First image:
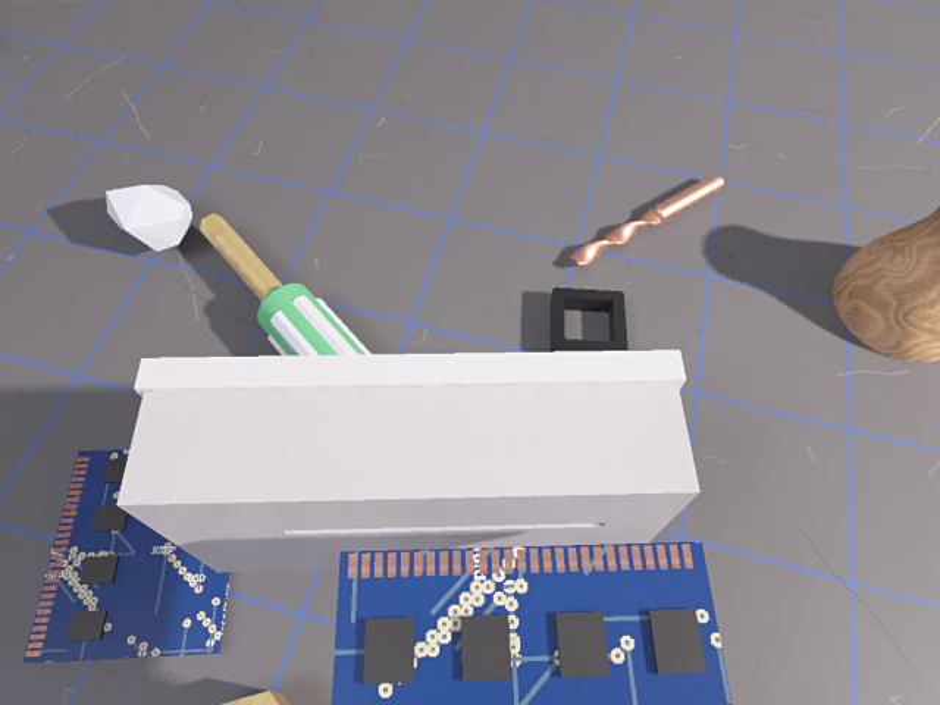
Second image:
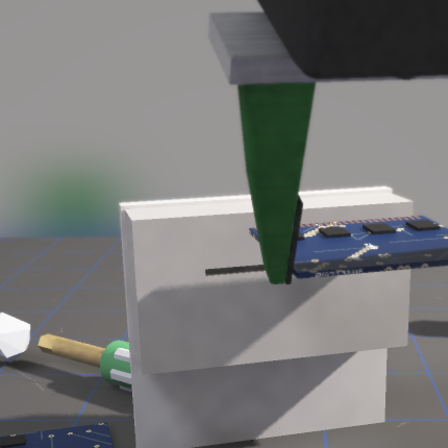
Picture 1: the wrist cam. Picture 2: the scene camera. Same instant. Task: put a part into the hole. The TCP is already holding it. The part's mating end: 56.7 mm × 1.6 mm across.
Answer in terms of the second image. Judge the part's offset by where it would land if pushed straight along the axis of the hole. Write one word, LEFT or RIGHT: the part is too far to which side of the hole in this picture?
RIGHT
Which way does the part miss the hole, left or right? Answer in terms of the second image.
right
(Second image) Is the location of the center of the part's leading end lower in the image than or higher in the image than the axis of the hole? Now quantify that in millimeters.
Higher, 14.1 mm
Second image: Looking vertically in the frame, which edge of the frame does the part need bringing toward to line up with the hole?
The bottom edge
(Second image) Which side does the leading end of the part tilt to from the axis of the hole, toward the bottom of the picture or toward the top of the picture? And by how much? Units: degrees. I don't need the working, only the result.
Up, 2°
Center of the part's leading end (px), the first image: (522, 547)
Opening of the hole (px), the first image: (446, 528)
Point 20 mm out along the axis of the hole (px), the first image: (447, 649)
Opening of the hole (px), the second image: (293, 265)
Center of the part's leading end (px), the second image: (337, 224)
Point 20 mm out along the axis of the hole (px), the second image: (314, 281)
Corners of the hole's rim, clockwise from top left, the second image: (205, 269), (378, 255), (377, 262), (205, 276)
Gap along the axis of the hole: 6.9 mm
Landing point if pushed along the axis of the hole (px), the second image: (330, 220)
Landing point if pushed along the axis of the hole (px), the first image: (519, 504)
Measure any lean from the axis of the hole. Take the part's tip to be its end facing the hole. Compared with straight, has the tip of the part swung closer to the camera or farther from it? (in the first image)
closer
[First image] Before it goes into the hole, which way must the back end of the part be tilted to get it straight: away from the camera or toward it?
The back end must be tilted 2° toward the camera.
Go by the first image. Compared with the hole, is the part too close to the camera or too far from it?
Too close
